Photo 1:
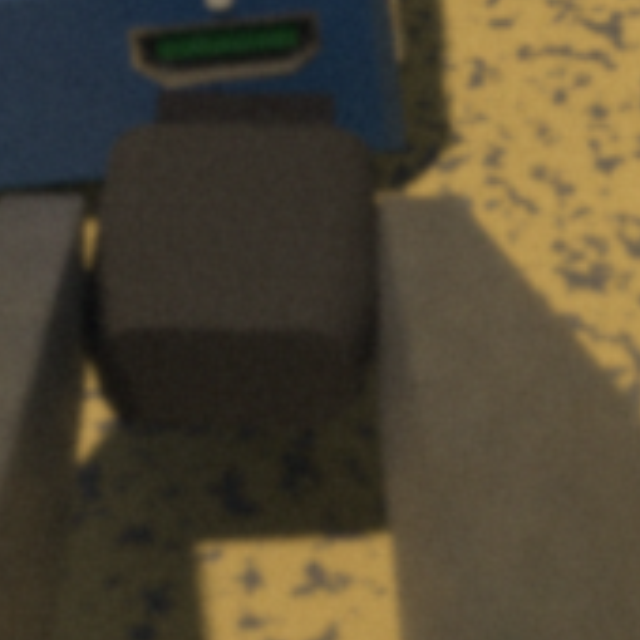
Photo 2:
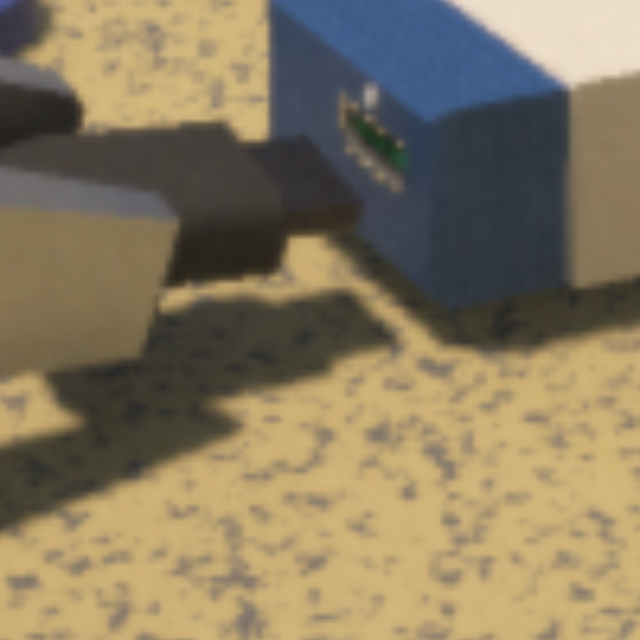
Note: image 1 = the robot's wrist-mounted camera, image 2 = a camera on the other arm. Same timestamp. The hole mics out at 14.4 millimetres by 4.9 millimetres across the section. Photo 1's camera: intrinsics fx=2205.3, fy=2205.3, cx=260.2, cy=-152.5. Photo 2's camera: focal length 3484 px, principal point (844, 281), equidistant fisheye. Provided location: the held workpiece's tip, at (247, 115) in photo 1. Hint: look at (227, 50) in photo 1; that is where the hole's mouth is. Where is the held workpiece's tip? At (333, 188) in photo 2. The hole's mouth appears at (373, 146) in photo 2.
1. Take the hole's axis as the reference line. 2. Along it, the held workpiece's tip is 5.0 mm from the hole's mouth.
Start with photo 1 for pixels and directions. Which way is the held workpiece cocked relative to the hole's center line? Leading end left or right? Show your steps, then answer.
Leading end at (247, 115)
30 mm back along its center line: (228, 340)
If it were straight, that would be at (244, 371)
The difference has a component of 16.5 px left
At about 14.89 px/mm, that's 16.5 / 14.89 = 1.1 mm
Its tail end leans asin(1.1 / 30) = 2° that way, so its leading end points right
=> Right
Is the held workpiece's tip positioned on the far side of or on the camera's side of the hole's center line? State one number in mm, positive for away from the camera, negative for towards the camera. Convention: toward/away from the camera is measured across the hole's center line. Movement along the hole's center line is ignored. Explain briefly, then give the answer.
Photo 1: leading end at (247, 115), hole at (227, 50)
Photo 2: leading end at (333, 188), hole at (373, 146)
Let g be the gap along the axis, d the offset away from photo 1's camera, and s the offset to the right in photo 1
s ≈ 1.7 mm
In photo 1 it looks 5.1 mm out along the axis: 0.55 g + 0.84 d - 0.01 s = 5.1
In photo 2 it looks 4.6 mm out along the axis: 0.92 g + 0.22 d - 0.33 s = 4.6
Solving: g = 4.9 mm, d = 2.9 mm
=> 2.9
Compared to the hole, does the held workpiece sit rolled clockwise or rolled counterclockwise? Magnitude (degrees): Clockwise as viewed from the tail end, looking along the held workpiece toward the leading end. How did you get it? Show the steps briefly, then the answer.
Across its leading end, its midline runs from (159, 113) to (335, 116)
Matched to the hole, that would run from (160, 122) to (334, 107)
So it's rolled about 7° clockwise
=> 7 deg clockwise
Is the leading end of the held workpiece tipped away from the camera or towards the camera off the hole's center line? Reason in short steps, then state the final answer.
If it were straight, the held workpiece would be seen about 35° from end-on
It's seen about 30° from end-on
Its tail end leans 35 - 30 = 5° towards the camera, so its leading end points away from the camera
=> Away
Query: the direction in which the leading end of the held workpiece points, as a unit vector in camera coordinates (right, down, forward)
[0.04, -0.39, 0.92]
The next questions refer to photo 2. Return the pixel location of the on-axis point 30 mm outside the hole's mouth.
(93, 202)
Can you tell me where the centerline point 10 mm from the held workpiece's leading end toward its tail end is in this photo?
(241, 197)
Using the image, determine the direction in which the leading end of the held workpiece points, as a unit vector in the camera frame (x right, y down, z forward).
[0.84, -0.10, 0.53]
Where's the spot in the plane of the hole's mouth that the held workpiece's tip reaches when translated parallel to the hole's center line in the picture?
(378, 178)
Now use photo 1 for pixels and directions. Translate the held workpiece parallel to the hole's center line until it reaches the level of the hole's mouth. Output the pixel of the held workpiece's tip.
(247, 79)
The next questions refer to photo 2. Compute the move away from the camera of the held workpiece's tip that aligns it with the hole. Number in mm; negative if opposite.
-0.2
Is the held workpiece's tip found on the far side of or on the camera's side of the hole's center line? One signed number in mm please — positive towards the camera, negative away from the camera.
-0.2
